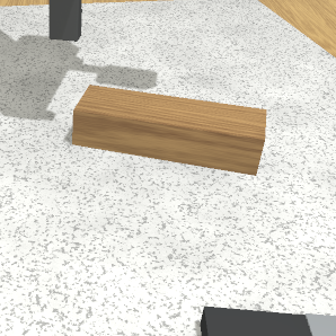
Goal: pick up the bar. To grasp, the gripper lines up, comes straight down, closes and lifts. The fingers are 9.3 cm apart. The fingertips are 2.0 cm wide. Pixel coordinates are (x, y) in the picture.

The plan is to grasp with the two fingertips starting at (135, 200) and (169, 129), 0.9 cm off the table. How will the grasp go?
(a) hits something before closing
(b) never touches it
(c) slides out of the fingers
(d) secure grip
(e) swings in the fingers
a
